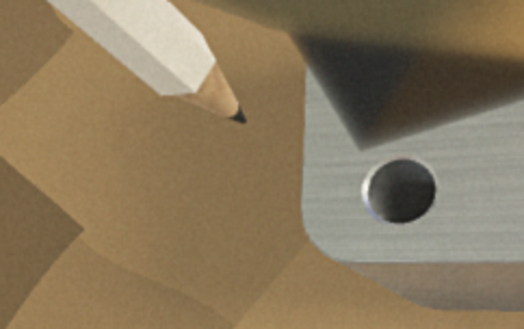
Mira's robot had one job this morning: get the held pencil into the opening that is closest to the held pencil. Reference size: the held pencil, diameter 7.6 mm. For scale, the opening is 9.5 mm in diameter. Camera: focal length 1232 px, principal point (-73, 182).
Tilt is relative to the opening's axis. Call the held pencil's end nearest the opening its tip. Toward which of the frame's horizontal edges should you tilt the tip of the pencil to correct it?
Toward the top edge
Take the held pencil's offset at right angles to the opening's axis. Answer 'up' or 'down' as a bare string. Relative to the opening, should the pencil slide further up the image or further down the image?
up
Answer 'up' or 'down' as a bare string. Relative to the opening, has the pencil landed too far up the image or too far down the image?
down
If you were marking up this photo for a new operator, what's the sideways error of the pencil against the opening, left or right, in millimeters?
Left, 4.5 mm
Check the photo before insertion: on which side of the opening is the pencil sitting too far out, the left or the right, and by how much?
The left, 4.5 mm
